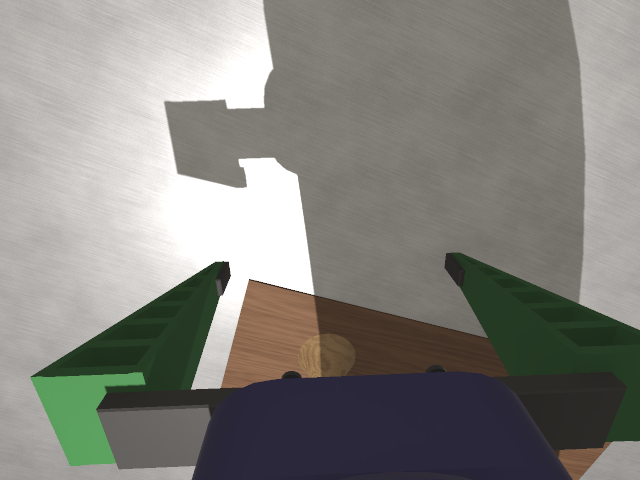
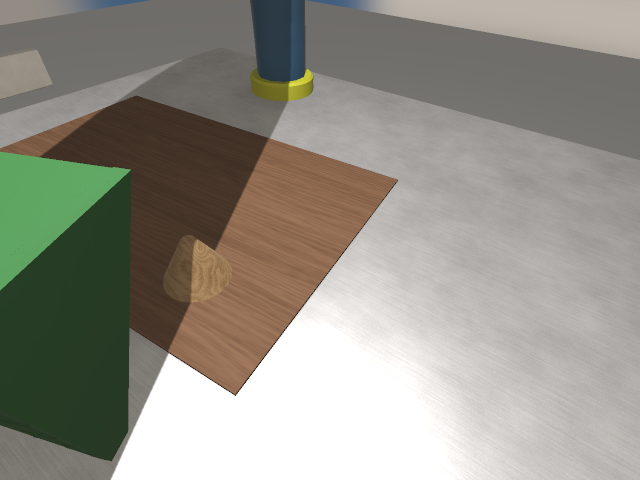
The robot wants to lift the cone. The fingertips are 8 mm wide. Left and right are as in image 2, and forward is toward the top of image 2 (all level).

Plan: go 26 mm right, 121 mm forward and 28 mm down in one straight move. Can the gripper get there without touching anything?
Yes.
